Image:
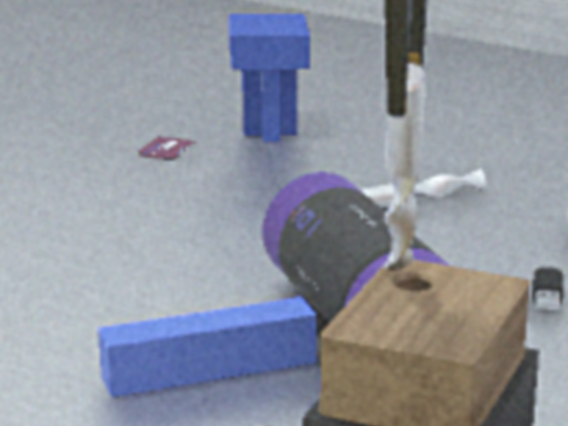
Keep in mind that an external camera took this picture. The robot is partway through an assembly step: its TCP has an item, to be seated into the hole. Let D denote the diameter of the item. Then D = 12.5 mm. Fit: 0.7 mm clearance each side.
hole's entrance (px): (414, 282)
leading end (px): (398, 263)
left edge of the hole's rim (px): (395, 281)
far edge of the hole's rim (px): (414, 274)
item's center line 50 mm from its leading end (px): (402, 179)
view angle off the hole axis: 65°
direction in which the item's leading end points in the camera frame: [-0.04, 0.55, 0.83]
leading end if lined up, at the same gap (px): (414, 273)
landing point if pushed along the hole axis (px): (398, 272)

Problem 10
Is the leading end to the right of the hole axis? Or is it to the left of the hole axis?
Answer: left

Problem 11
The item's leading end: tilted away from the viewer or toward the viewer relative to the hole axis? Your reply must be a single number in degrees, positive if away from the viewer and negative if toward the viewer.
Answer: 29

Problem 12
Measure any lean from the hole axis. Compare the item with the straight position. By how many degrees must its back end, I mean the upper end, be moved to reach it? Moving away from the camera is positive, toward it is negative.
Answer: +29°

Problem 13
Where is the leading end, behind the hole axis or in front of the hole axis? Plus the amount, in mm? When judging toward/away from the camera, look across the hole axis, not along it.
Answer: Hard to tell from this view: probably between 4.0 mm behind and 15.0 mm behind. A closer look or another angle would help.
